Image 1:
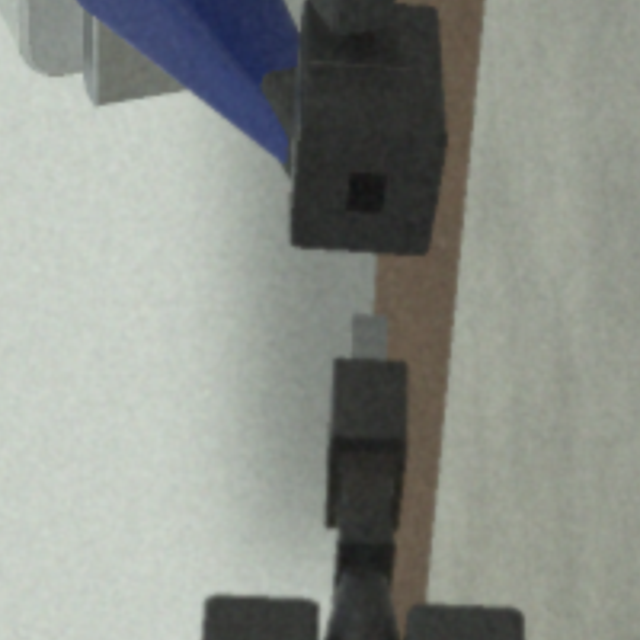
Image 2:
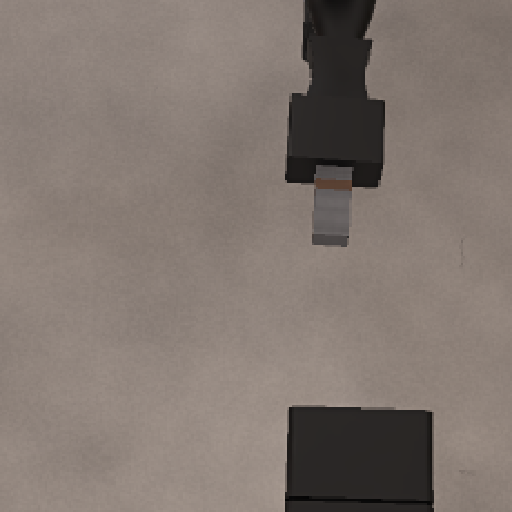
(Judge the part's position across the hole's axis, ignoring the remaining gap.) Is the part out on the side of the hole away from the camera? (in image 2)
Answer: No
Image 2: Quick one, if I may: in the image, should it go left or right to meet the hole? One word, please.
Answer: right
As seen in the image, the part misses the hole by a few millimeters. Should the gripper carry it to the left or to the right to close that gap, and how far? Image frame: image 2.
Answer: To the right, 3.9 mm
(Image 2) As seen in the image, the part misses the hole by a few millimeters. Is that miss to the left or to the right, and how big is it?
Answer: To the left, 3.9 mm
